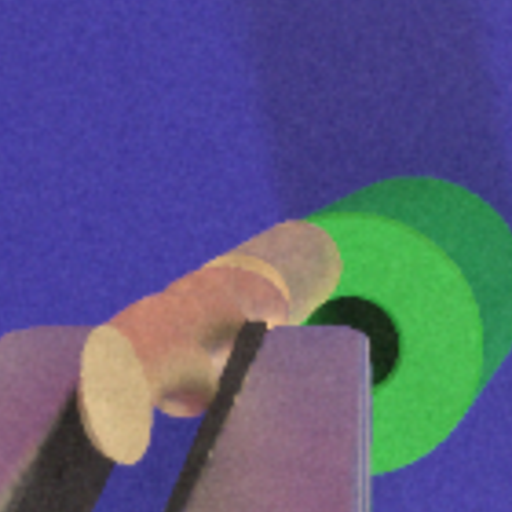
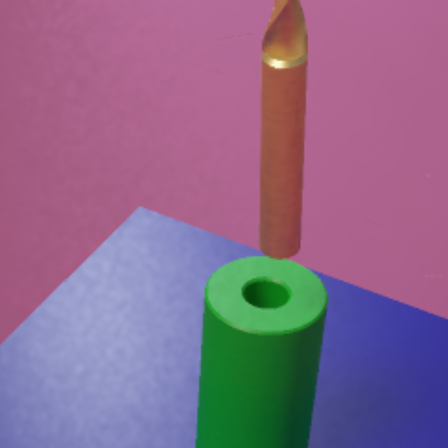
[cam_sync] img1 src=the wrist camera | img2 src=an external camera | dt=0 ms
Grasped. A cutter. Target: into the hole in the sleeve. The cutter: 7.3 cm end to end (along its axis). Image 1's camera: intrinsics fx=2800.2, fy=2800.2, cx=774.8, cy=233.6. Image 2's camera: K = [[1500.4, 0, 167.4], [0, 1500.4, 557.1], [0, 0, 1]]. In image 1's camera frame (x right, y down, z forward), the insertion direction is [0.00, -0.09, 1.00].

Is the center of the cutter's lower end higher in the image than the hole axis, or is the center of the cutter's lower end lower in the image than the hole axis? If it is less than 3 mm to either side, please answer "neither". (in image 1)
higher
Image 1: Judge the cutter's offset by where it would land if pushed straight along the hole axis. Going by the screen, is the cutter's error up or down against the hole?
The error is up on the screen.
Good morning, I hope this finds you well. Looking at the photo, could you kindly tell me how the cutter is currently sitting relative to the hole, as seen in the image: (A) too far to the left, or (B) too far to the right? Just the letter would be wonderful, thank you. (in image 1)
A
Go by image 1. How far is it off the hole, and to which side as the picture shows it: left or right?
1 mm to the left
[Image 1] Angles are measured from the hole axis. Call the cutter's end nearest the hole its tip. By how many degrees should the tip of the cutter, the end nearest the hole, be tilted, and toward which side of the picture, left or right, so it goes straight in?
3.6° to the right
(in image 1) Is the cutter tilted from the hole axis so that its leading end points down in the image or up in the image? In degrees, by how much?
down, 1.4 degrees
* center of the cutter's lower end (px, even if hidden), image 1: (297, 265)
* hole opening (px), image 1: (349, 345)
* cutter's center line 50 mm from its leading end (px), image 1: (193, 339)
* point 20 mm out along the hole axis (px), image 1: (304, 384)
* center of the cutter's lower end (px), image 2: (279, 249)
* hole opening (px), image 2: (266, 292)
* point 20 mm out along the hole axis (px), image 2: (276, 187)
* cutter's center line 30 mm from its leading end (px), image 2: (284, 71)
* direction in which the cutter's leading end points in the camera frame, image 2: [0.04, 0.65, 0.76]
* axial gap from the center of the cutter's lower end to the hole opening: 14 mm
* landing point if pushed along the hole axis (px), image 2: (272, 323)
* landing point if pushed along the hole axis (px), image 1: (329, 245)
